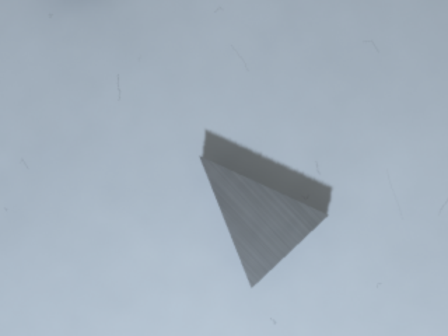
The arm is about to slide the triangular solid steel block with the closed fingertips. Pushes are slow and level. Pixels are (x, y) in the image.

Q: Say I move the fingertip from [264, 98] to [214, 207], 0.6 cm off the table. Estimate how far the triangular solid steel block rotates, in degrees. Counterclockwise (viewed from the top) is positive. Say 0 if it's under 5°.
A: 39
